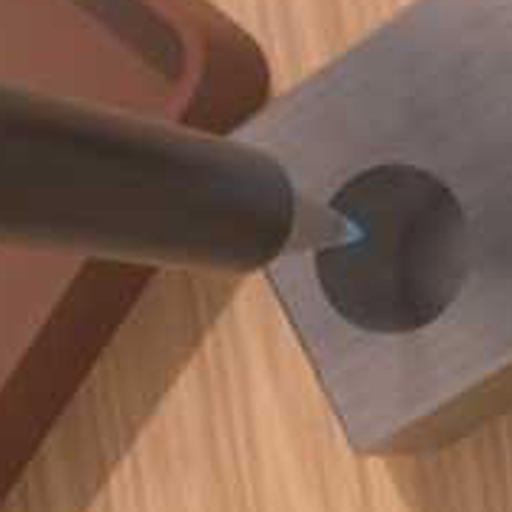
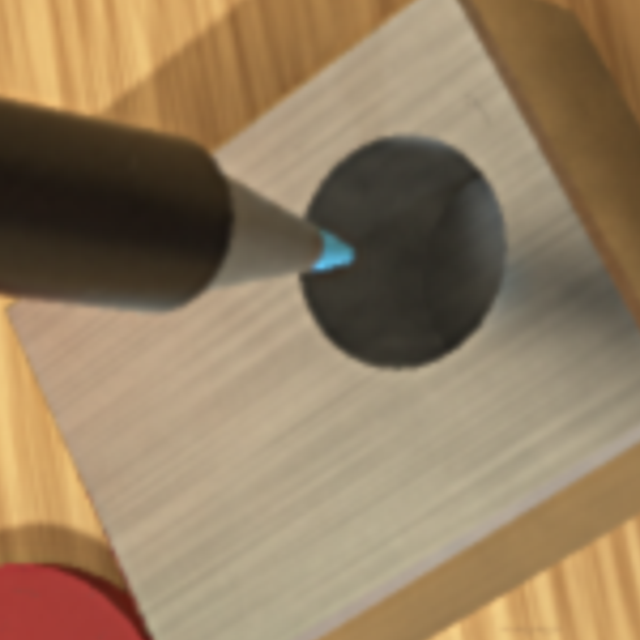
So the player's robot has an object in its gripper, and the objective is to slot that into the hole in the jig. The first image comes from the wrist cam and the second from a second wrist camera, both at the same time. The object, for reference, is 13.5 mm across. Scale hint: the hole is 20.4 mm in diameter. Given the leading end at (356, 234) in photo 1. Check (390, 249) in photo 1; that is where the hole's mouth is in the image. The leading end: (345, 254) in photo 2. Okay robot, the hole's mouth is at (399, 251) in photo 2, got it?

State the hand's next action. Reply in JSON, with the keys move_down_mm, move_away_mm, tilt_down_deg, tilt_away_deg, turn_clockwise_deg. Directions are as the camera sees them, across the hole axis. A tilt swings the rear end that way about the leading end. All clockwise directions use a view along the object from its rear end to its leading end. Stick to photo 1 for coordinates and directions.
{"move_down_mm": 0.9, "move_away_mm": -0.2, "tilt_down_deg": 0, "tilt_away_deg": 0, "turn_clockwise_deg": 0}
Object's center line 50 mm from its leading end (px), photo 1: (114, 184)
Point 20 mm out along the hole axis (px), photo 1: (312, 234)
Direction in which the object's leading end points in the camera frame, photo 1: [0.49, 0.08, 0.87]
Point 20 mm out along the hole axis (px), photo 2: (276, 230)
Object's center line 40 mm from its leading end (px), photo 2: (57, 206)
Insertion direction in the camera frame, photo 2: [0.60, 0.07, 0.79]
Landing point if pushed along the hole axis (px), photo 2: (399, 263)
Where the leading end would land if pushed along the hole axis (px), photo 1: (390, 241)
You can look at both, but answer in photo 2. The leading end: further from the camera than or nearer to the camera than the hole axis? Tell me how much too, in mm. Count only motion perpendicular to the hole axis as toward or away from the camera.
Nearer, 0.2 mm
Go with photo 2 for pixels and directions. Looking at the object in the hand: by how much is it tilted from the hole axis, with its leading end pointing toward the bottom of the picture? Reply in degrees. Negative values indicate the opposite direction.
0
